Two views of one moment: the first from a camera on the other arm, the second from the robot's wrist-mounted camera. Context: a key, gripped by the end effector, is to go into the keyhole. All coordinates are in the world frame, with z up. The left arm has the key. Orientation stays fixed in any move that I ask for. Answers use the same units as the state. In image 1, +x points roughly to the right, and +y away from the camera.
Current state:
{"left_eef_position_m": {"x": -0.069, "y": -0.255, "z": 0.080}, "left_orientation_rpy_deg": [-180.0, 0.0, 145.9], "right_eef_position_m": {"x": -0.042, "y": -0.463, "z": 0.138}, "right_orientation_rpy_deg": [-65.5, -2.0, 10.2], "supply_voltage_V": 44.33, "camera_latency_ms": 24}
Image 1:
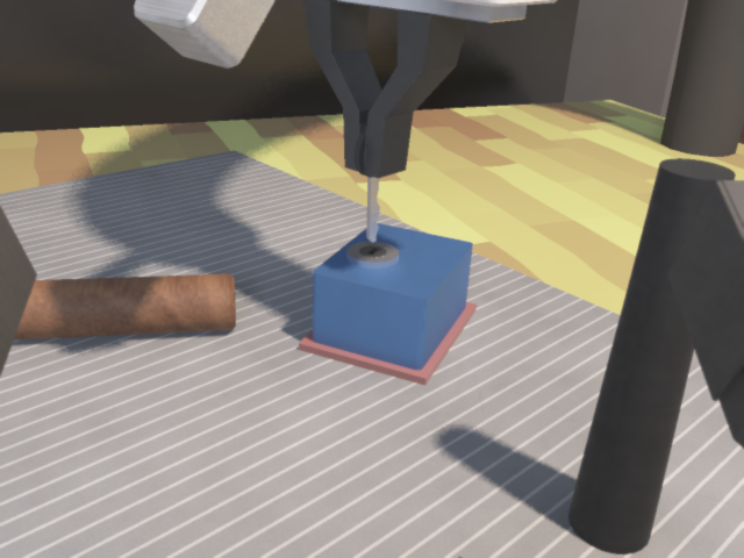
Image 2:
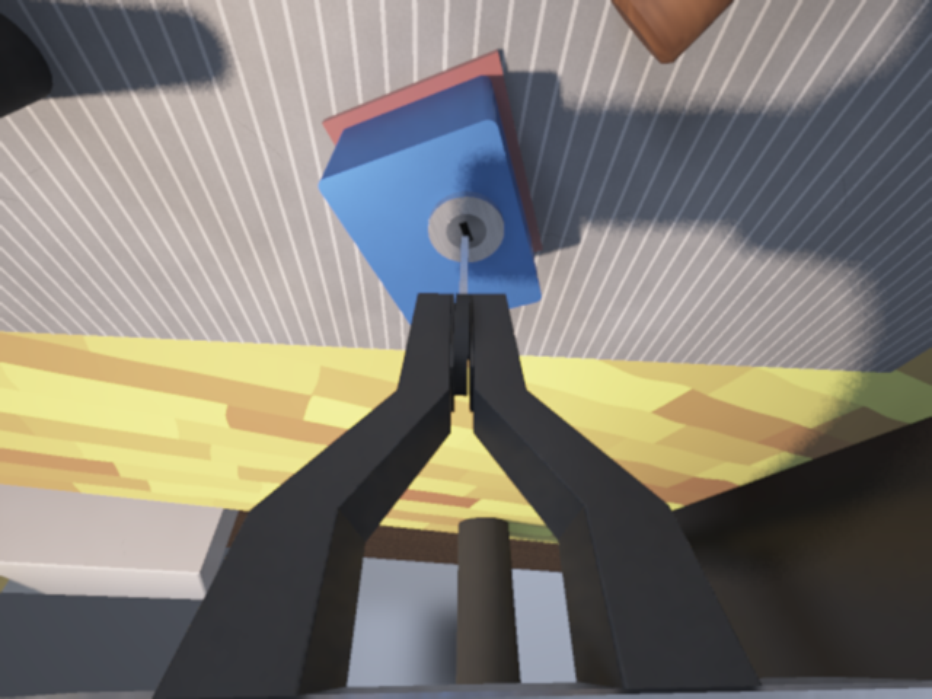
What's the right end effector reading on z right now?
0.138
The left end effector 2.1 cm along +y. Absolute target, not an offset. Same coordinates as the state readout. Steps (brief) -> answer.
Now at {"x": -0.069, "y": -0.255, "z": 0.080}
Move by {"x": 0.000, "y": 0.021, "z": 0.000}
x: -0.069 + 0.000 = -0.069
y: -0.255 + 0.021 = -0.234
z: 0.080 + 0.000 = 0.080
Answer: {"x": -0.069, "y": -0.234, "z": 0.080}
